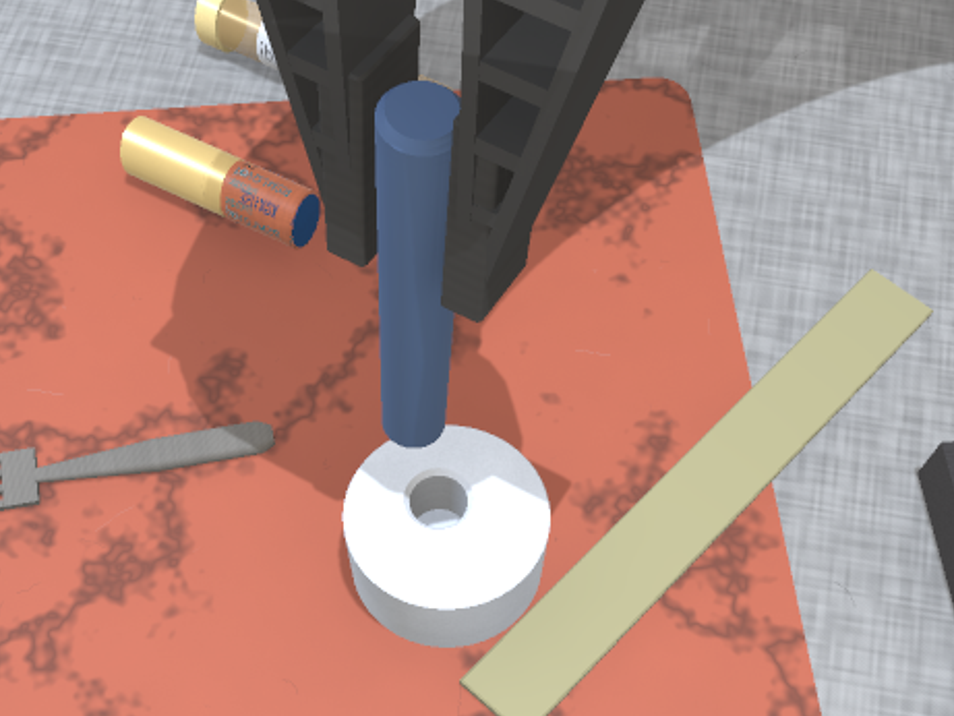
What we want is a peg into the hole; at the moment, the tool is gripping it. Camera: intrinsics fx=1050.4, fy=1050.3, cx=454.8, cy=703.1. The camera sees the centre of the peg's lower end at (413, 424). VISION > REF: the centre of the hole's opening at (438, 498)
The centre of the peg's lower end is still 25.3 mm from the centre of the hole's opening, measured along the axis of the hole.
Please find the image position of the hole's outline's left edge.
(409, 499)

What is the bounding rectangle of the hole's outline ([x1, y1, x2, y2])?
[409, 473, 467, 524]

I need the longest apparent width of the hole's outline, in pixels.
59 px

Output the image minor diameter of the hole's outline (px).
52 px

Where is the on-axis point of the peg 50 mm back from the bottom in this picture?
(417, 288)

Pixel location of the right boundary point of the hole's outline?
(468, 497)

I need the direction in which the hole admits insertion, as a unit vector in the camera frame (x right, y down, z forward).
[0.00, 0.33, 0.95]

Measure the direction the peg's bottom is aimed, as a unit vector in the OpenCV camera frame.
[-0.05, 0.30, 0.95]

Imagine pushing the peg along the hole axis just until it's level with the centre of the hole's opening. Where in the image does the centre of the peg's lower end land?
(416, 477)

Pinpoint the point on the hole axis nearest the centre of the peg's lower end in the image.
(437, 446)

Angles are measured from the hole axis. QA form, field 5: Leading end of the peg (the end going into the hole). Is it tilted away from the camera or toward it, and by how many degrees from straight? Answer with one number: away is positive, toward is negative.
2°

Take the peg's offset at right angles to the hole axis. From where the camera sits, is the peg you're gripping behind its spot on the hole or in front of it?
Behind

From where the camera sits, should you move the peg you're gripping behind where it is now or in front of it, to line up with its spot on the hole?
In front

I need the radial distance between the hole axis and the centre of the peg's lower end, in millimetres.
9 mm

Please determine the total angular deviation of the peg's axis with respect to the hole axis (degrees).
3°
